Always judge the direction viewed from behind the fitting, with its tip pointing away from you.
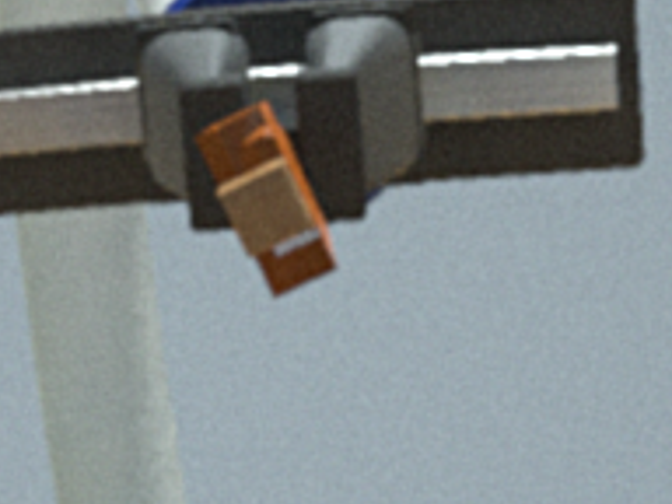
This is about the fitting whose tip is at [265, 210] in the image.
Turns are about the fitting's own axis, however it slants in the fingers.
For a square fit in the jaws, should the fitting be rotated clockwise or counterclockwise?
Counterclockwise
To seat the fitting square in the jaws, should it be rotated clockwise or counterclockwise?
Counterclockwise
